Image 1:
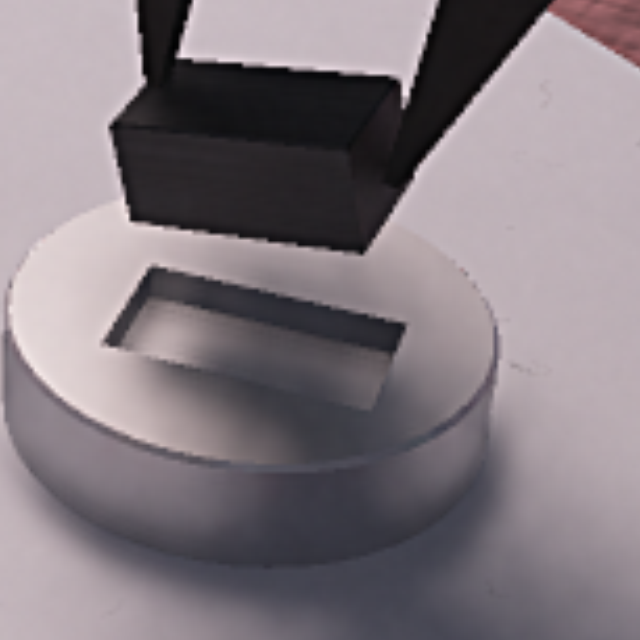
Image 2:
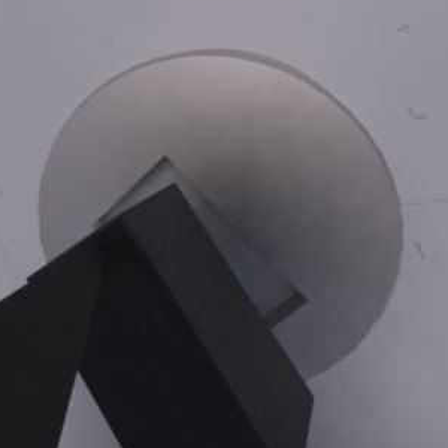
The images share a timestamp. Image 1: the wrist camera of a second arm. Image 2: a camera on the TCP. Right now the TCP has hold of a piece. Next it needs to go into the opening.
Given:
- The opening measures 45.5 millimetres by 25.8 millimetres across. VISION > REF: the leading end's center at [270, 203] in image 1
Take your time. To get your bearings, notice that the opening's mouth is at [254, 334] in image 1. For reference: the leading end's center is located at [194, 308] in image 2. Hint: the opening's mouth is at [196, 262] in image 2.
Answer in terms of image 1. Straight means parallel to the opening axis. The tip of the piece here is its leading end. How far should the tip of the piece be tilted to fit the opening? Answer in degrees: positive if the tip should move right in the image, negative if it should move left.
-12°

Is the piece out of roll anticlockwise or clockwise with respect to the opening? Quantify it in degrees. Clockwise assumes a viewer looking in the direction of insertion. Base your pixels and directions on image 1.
8° clockwise

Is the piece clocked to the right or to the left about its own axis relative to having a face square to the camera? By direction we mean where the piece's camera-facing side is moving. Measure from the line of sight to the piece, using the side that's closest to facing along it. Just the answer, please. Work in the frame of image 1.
left

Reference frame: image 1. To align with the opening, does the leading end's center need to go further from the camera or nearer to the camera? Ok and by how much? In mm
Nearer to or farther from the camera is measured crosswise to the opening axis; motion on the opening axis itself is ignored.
4.5 mm nearer

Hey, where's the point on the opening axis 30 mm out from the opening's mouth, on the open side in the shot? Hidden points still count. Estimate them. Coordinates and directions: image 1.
[266, 182]

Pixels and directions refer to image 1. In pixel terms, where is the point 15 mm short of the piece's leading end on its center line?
[256, 126]

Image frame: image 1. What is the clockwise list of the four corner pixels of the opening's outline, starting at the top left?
[150, 264], [407, 324], [370, 411], [100, 344]

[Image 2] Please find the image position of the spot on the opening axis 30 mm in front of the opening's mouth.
[170, 348]

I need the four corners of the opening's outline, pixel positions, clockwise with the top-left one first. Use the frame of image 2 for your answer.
[91, 226], [165, 155], [308, 301], [225, 363]

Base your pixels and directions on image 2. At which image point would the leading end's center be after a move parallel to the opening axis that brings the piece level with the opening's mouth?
[209, 249]

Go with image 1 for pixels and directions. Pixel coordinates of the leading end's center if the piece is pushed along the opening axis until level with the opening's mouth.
[261, 319]

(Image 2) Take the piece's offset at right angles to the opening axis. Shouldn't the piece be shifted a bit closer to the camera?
No

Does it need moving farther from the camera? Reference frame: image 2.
Yes.
